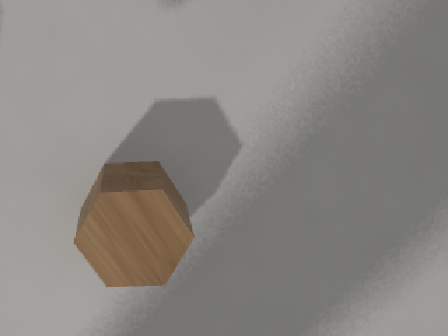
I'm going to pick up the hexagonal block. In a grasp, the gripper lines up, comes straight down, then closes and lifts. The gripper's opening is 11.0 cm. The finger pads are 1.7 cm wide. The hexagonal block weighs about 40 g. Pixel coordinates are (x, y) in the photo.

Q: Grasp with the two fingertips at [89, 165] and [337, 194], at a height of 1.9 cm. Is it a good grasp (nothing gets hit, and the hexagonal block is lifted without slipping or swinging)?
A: No.
